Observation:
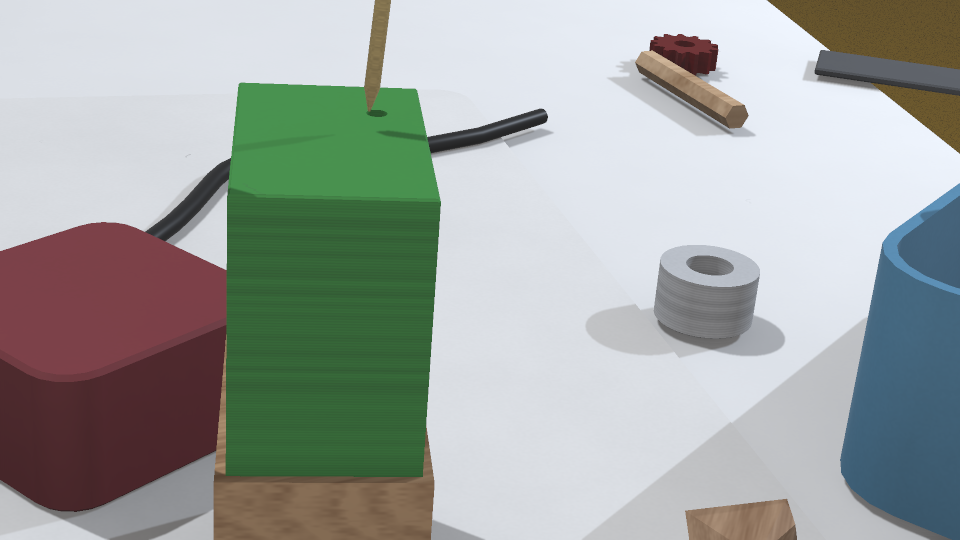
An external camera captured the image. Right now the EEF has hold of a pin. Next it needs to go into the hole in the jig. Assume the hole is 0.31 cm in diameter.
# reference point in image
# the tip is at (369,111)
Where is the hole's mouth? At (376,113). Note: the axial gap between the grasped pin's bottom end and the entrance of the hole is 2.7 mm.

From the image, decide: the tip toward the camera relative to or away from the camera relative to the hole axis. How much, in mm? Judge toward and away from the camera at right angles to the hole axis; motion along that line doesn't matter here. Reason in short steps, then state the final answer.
Tip at (369,111), hole at (376,113)
Gap along the axis ≈ 2.7 mm
Pushed straight in, it lands at (368,129)
Its miss has a component of 16.5 px toward the camera
Scale that way ≈ 2.39 px/mm
Offset = 16.5 / 2.39 = 6.9 mm
=> toward, 6.9 mm
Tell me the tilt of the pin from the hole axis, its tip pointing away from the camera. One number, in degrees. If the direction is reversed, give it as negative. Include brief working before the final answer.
Tip at (369,111)
10 mm back along its center line: (378,39)
If it were straight, that would be at (372,42)
The difference has a component of 3.6 px away from the camera
At about 2.14 px/mm, that's 3.6 / 2.14 = 1.7 mm
Its top leans asin(1.7 / 10) = 10° that way, so its tip points toward the camera
=> -10
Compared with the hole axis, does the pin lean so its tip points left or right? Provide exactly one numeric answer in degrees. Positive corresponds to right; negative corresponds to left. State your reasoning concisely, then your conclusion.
Tip at (369,111)
10 mm back along its center line: (378,39)
If it were straight, that would be at (372,42)
The difference has a component of 5.7 px right
At about 7.31 px/mm, that's 5.7 / 7.31 = 0.8 mm
Its top leans asin(0.8 / 10) = 5° that way, so its tip points left
=> -5
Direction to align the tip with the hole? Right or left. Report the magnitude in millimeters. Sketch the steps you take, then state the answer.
Tip at (369,111), hole at (376,113)
Gap along the axis ≈ 2.7 mm
Pushed straight in, it lands at (368,129)
Its miss has a component of 7.9 px left
Scale that way ≈ 7.06 px/mm
Offset = 7.9 / 7.06 = 1.1 mm
=> right, 1.1 mm
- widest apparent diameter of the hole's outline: 21 px
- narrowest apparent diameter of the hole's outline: 7 px
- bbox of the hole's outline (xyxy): [366, 109, 387, 116]
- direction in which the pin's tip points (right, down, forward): [-0.14, 0.96, 0.26]
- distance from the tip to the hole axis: 7.0 mm
